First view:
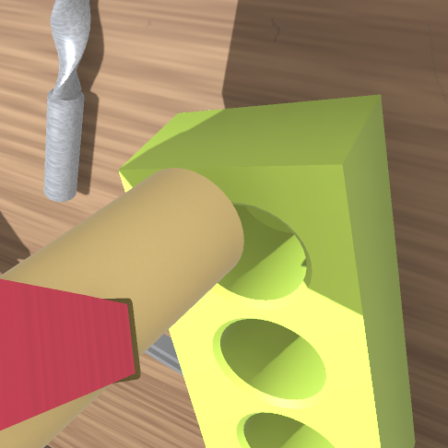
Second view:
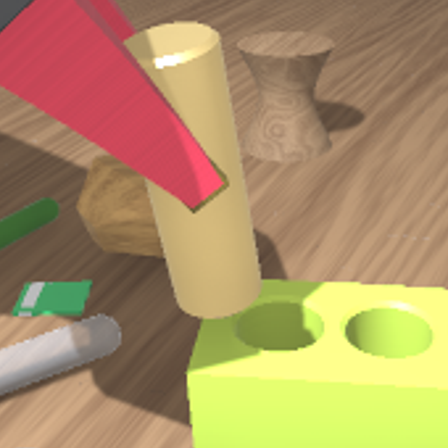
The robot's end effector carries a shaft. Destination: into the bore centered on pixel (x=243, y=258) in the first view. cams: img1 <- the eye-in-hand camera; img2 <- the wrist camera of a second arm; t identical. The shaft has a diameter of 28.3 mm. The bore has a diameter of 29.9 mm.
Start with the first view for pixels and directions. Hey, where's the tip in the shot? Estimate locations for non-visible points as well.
(192, 220)

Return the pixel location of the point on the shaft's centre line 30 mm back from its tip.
(110, 285)

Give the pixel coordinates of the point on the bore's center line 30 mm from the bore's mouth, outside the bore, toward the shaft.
(195, 334)

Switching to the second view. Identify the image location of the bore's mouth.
(280, 321)

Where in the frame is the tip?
(219, 293)

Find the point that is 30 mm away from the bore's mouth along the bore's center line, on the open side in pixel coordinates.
(279, 244)

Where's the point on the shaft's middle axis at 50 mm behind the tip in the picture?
(191, 162)

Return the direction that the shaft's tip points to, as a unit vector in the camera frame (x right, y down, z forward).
[0.13, 0.65, 0.74]

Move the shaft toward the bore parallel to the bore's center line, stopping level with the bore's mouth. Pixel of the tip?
(221, 325)

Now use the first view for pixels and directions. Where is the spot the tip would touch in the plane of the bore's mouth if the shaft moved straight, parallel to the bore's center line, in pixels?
(214, 193)

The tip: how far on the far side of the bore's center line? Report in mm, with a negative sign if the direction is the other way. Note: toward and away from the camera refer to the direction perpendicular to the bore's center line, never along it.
-12.5

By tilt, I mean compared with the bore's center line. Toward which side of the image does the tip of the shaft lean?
Right

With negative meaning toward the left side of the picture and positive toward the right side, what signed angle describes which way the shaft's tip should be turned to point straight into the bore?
-9°

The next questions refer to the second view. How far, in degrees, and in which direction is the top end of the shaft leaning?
6° to the left

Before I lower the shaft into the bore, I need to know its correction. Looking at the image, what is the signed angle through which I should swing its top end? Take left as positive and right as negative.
-6°
